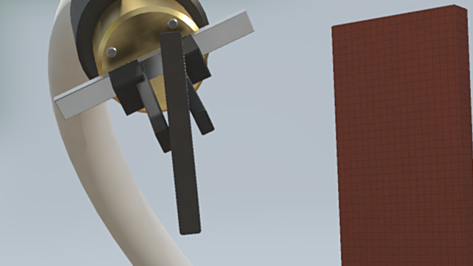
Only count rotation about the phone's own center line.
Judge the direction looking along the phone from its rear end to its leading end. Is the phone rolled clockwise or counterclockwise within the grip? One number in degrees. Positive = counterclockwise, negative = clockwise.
+19.6
